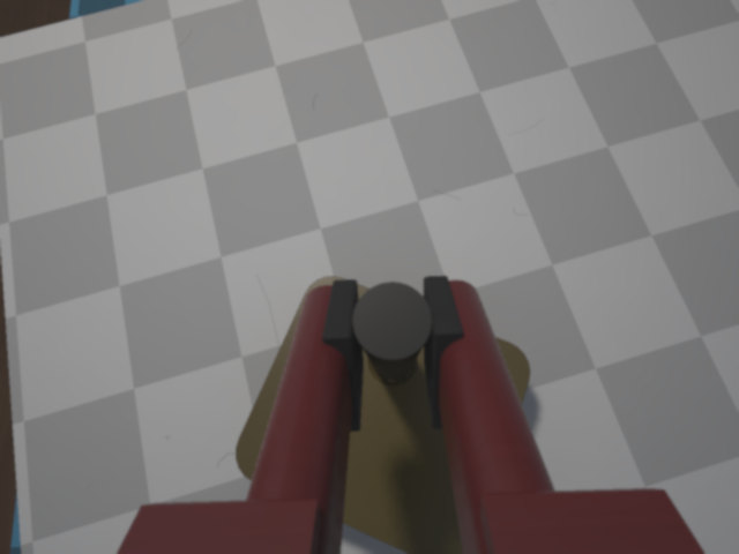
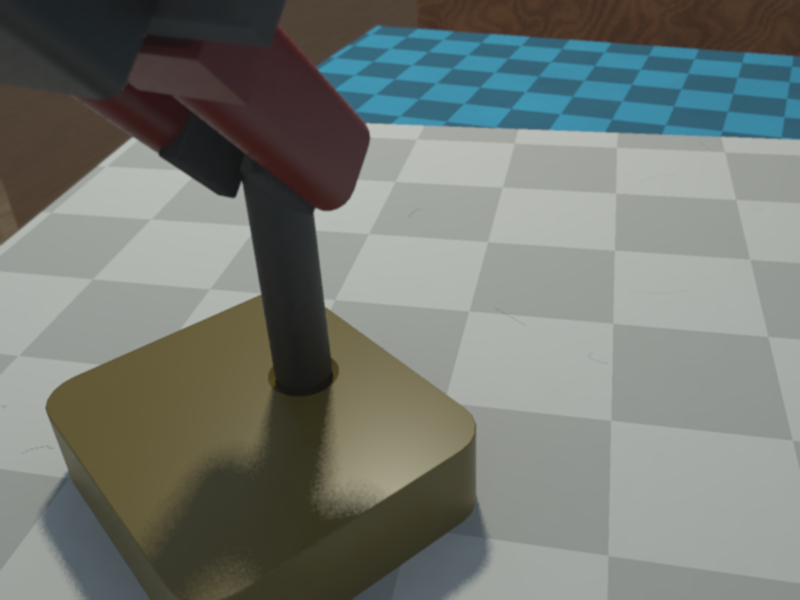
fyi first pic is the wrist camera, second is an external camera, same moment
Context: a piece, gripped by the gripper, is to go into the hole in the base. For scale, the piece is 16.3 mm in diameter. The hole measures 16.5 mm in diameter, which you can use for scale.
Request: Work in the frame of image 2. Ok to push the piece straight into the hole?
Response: Yes. It's lined up and straight, so guide it straight in.
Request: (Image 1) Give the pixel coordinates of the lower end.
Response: (392, 359)
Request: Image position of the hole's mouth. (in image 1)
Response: (392, 360)
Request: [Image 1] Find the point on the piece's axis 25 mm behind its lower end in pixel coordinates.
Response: (392, 352)
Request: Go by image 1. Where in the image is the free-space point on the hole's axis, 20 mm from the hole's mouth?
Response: (392, 354)
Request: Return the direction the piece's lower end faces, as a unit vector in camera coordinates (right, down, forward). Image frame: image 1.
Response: [0.03, 0.26, 0.96]
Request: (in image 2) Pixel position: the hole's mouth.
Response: (303, 373)
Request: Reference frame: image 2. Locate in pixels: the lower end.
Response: (303, 369)
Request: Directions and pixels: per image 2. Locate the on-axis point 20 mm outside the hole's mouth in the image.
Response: (295, 315)
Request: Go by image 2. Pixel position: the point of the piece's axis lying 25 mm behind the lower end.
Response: (292, 295)
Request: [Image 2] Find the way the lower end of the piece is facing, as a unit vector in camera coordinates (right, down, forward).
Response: [0.05, 0.83, 0.56]
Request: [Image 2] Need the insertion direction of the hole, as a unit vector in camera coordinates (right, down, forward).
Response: [0.05, 0.83, 0.55]
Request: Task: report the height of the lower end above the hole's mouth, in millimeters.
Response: 1.4 mm
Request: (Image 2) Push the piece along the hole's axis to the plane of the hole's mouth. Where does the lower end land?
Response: (303, 373)
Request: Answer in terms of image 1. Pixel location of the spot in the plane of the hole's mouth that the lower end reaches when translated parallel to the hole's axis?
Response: (392, 360)
